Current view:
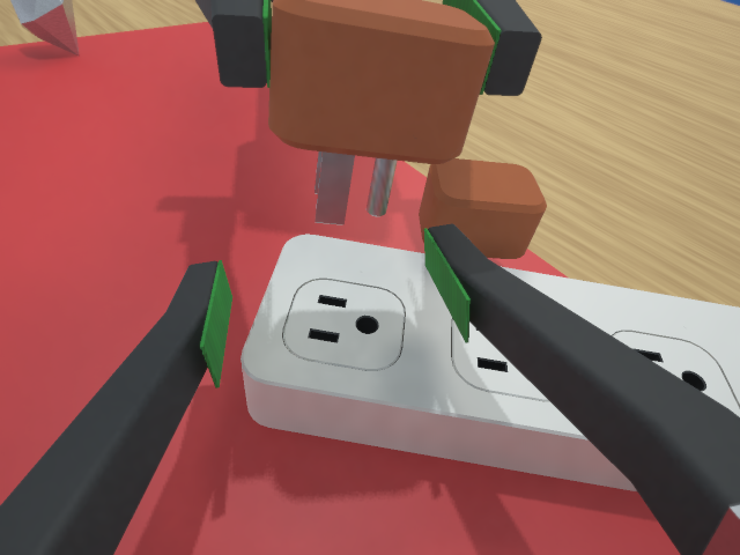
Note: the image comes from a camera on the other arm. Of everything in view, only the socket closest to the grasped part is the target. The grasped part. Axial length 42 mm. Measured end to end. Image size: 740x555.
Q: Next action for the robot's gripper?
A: Tilt the grasped part's back end 3° to the left and 7° nearer to the camera, pivoting on its lower end. Twist it 12° clockwise, as seen from its back end. Shift the grasped part 2.1 mm to the right and 3.3 mm nearer to the camera. Then slide it straight in.
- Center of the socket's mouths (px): [346, 320]
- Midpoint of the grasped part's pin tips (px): [350, 210]
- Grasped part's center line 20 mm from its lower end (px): [364, 125]
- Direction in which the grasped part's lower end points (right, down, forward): [-0.17, 0.78, 0.61]
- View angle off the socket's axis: 39°
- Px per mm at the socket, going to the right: 3.6
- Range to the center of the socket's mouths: 13.1 cm
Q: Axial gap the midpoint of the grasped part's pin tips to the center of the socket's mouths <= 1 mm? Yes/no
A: No
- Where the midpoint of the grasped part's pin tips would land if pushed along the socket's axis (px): [339, 311]
